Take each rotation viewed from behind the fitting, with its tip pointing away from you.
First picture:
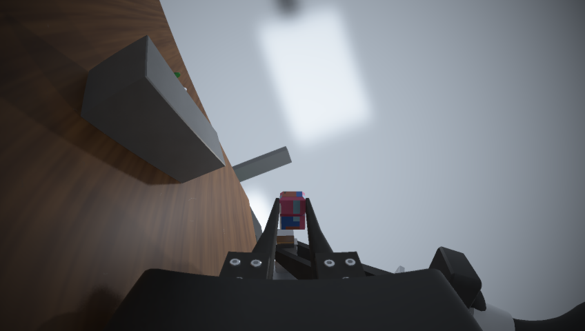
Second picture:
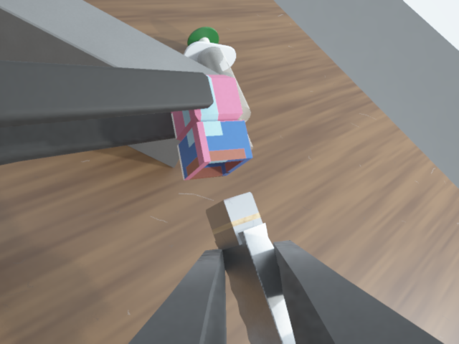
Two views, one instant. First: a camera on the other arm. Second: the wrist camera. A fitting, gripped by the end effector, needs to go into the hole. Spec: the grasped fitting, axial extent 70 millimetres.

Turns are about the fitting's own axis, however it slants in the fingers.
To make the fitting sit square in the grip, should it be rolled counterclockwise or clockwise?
counterclockwise
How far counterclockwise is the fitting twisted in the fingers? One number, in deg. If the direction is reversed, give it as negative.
-29
